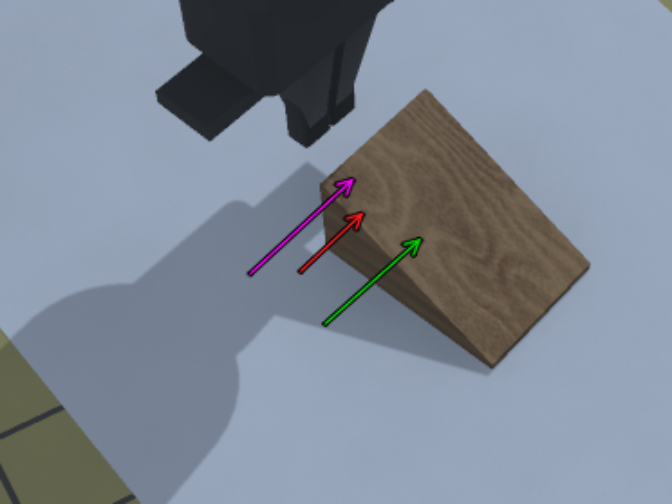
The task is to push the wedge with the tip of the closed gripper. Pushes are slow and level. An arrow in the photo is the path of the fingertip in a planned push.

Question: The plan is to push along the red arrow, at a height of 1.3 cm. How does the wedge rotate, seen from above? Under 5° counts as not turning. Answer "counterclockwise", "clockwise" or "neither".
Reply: clockwise
